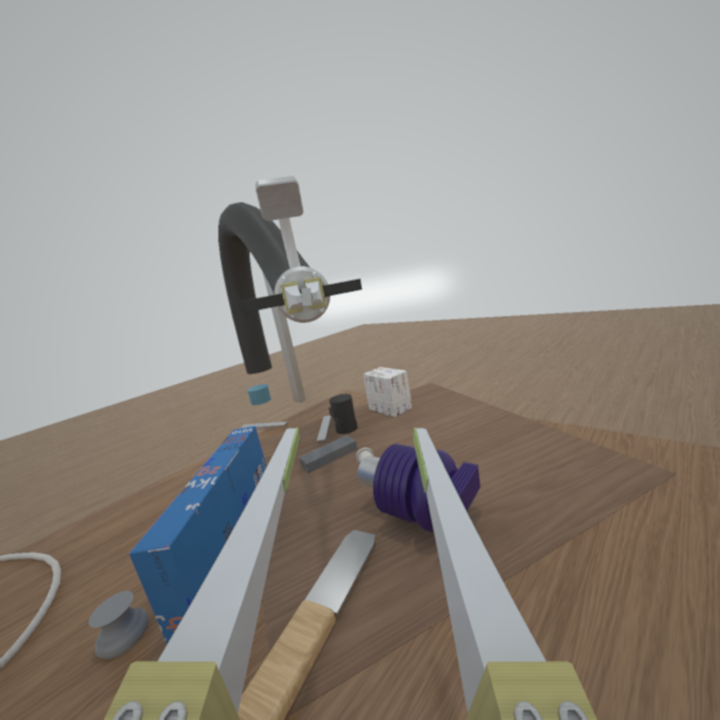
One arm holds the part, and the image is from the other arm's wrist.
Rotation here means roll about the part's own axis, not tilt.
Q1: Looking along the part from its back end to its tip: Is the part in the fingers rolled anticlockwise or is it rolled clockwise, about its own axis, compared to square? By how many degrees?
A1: anticlockwise, 9°
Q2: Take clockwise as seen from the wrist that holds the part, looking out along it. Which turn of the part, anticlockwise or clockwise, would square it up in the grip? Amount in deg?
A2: clockwise, 9°
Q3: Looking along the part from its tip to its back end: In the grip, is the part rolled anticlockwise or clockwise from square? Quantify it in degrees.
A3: clockwise, 9°
